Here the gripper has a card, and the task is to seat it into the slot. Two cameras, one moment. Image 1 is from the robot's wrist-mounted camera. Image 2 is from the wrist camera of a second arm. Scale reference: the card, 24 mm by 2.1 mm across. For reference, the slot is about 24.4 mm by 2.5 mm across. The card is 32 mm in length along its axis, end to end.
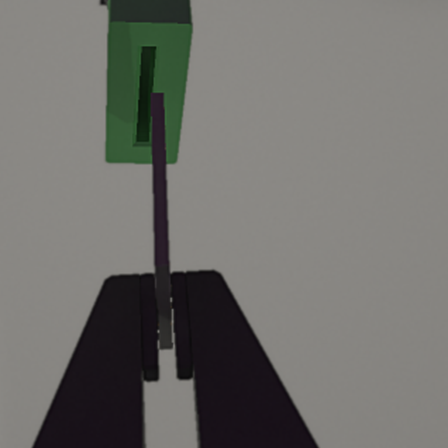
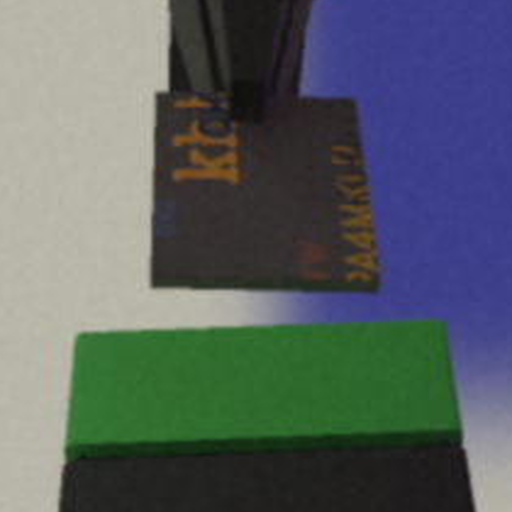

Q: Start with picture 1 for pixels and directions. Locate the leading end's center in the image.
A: x=159, y=140
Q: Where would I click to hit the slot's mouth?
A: x=145, y=99
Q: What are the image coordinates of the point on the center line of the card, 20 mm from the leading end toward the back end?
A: x=162, y=240
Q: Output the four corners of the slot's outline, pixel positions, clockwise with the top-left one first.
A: x=141, y=48, x=156, y=49, x=149, y=144, x=135, y=144
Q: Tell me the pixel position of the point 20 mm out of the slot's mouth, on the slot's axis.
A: x=147, y=187
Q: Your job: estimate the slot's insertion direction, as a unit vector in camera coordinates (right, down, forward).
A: [-0.03, -0.71, 0.70]
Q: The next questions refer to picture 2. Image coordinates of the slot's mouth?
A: x=262, y=374
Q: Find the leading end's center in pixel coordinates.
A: x=265, y=285
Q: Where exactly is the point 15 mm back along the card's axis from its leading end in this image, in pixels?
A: x=260, y=192
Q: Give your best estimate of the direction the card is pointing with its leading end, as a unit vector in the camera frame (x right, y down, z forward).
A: [0.06, 0.69, -0.72]
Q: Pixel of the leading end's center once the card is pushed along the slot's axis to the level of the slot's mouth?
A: x=268, y=359
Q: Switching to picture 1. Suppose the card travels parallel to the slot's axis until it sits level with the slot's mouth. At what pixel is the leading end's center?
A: x=157, y=97
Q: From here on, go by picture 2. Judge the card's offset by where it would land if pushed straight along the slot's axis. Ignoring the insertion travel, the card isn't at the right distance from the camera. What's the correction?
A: Move it farther from the camera.
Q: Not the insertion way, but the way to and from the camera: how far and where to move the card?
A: 2.2 mm farther from the camera
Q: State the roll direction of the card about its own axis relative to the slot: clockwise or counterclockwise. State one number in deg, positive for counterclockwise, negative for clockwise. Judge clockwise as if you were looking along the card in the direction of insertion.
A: 5
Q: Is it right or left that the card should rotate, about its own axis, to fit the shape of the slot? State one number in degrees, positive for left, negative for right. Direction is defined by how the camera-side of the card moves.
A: 5
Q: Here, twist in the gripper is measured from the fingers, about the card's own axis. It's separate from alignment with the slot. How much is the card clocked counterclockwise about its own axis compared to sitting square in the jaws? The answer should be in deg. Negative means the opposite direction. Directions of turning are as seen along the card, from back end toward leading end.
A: 0
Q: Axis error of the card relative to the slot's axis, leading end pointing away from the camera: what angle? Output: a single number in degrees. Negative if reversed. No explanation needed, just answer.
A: 0
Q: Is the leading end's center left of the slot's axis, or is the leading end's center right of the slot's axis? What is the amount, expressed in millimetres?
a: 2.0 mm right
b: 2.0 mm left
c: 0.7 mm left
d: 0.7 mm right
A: d
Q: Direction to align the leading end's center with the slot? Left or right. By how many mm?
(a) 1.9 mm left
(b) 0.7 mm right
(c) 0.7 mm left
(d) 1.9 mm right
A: c
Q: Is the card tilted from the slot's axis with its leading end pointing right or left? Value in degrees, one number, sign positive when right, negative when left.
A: 1
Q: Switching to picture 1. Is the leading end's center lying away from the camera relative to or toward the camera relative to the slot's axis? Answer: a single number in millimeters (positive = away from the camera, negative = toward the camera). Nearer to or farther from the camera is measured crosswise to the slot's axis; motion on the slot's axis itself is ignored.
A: -0.5
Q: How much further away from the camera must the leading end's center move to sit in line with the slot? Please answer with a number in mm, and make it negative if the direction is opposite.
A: 0.5
